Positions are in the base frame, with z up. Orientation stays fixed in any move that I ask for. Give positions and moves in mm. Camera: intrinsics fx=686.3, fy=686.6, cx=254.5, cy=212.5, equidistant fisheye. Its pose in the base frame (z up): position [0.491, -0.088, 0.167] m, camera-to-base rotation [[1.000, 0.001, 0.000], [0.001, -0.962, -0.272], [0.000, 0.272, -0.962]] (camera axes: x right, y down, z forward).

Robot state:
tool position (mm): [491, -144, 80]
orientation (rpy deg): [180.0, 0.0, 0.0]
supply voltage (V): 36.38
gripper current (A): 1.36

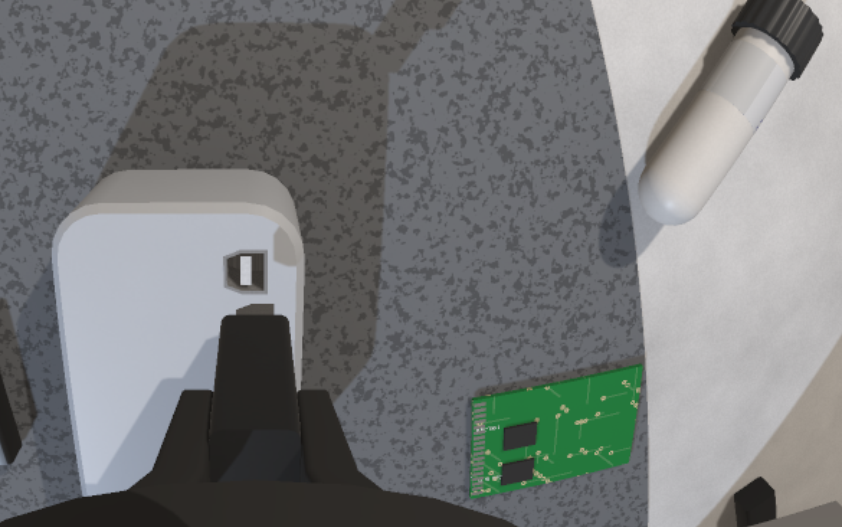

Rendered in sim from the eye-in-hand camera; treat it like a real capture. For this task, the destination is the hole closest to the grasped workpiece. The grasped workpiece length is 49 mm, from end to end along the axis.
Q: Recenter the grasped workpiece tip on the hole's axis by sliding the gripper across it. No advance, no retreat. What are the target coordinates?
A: [489, -137, 80]
